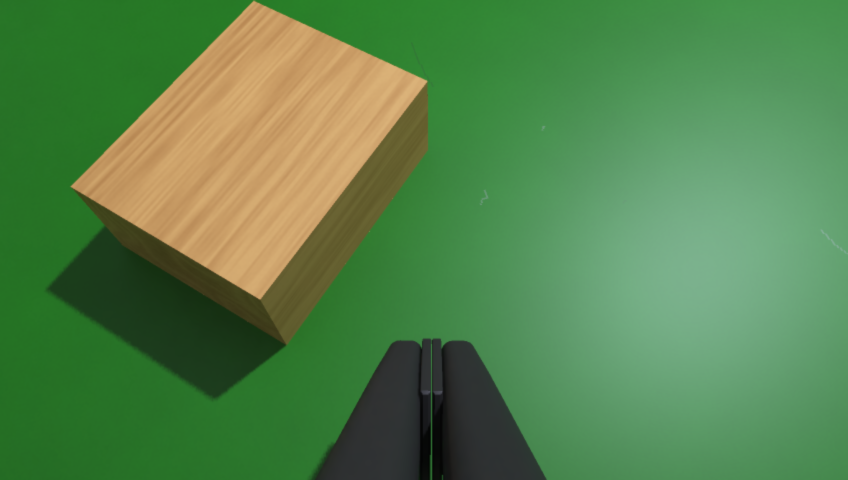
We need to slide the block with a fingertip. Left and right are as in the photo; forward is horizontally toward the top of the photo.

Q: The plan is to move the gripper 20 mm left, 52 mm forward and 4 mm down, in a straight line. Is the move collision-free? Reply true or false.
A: false
